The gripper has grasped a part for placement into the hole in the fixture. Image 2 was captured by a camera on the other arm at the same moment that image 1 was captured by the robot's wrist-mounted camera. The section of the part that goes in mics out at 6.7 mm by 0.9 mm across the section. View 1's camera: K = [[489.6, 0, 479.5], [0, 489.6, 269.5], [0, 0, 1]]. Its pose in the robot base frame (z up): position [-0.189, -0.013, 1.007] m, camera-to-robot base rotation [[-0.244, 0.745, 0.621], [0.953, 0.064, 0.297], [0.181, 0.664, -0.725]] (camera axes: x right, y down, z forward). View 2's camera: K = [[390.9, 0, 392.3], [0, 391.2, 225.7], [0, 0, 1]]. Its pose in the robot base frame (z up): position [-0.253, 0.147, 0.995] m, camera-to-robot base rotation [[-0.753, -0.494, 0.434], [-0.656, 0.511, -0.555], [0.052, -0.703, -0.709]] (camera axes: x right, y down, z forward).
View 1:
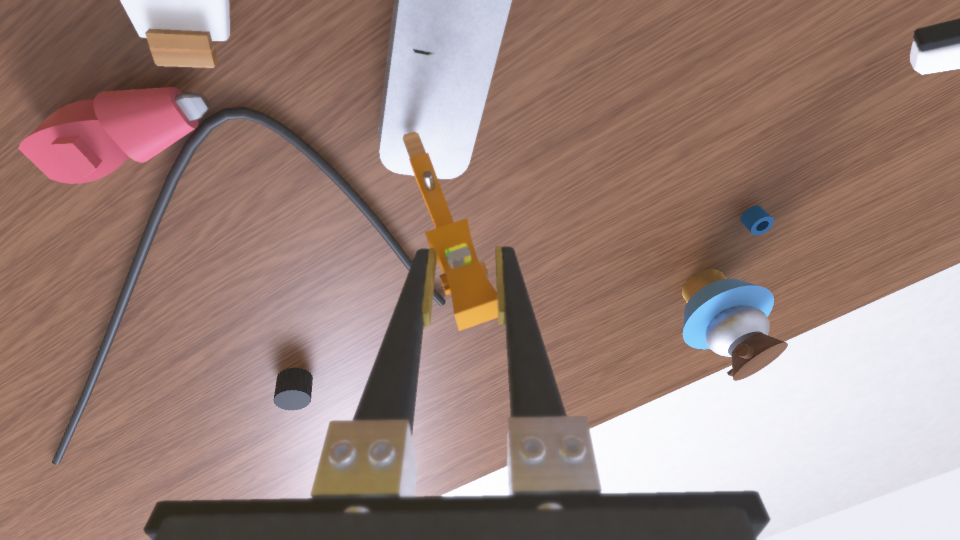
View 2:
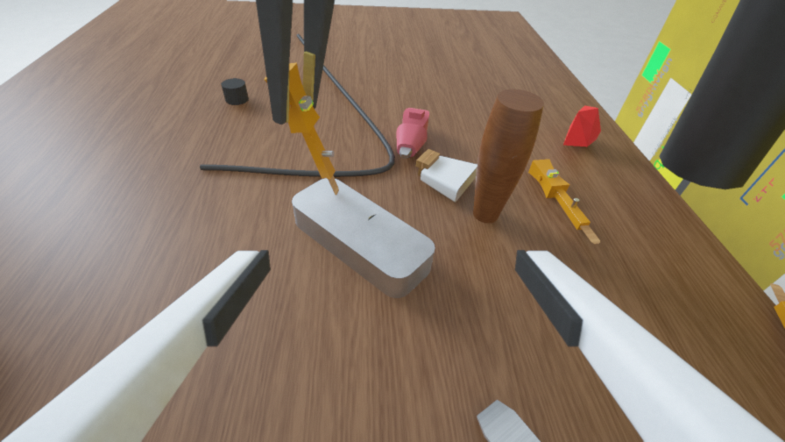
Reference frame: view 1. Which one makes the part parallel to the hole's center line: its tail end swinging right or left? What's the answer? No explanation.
Left
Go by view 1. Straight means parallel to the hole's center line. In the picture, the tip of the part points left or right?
left
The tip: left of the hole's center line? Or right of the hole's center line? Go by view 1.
Left
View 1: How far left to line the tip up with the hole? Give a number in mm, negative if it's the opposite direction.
-11
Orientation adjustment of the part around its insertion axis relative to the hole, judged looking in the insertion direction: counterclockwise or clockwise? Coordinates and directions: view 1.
clockwise
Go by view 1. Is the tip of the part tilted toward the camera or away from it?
toward
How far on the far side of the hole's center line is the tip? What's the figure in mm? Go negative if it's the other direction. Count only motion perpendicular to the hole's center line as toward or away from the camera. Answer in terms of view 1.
+30
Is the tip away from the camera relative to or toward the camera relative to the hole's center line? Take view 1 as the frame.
Away
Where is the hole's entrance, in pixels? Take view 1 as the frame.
[422, 52]
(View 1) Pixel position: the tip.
[409, 133]
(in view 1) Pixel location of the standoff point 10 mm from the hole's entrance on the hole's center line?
[424, 62]
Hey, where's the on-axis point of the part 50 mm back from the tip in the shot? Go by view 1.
[445, 226]
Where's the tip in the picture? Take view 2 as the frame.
[337, 193]
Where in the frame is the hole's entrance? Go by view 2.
[371, 216]
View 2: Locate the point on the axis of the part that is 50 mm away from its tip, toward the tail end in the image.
[308, 130]
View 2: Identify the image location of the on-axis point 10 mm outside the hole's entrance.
[372, 204]
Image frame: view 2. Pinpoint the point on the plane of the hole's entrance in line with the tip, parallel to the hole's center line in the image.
[337, 193]
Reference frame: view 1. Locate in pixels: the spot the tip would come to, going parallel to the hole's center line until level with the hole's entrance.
[409, 132]
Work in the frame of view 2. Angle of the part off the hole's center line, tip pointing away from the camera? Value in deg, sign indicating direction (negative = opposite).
0
